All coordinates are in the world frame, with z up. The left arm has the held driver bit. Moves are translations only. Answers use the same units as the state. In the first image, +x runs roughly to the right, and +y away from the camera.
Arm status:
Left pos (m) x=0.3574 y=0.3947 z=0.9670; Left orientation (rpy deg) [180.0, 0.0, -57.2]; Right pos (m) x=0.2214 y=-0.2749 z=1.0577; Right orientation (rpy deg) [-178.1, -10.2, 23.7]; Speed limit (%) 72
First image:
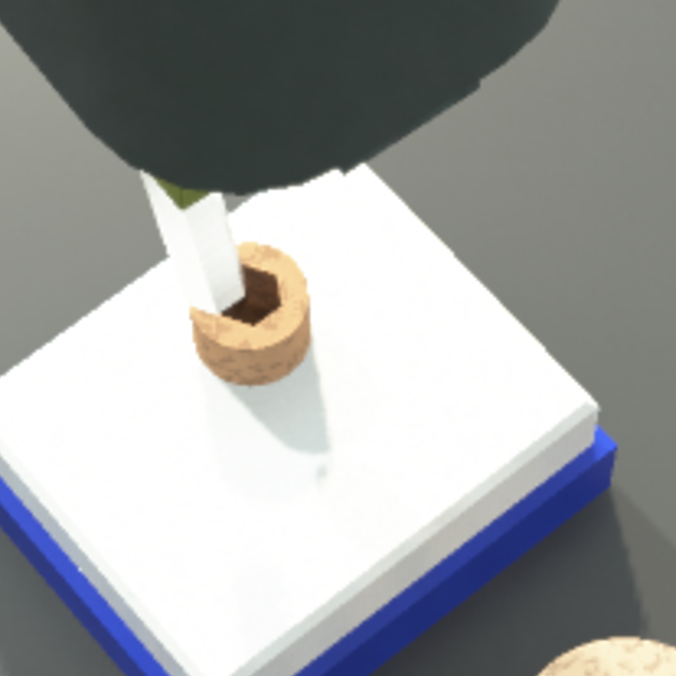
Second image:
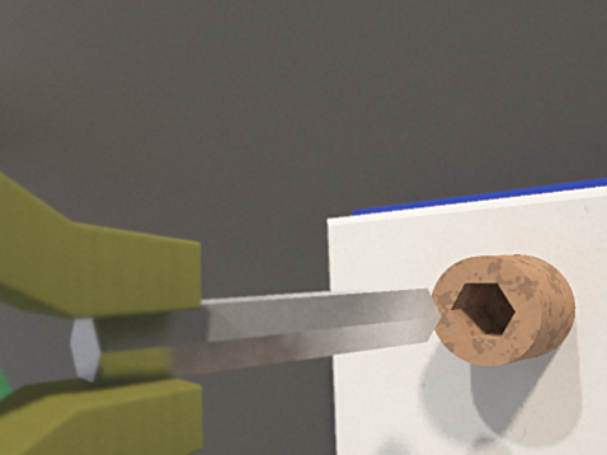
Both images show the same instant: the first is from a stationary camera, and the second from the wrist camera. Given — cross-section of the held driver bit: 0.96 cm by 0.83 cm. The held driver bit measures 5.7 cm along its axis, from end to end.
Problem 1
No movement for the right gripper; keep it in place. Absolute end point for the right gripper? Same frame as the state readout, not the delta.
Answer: x=0.2214 y=-0.2749 z=1.0577
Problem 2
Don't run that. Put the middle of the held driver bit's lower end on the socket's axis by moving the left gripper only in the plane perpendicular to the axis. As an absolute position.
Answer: x=0.3619 y=0.3978 z=0.9670
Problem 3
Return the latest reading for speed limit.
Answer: 72%
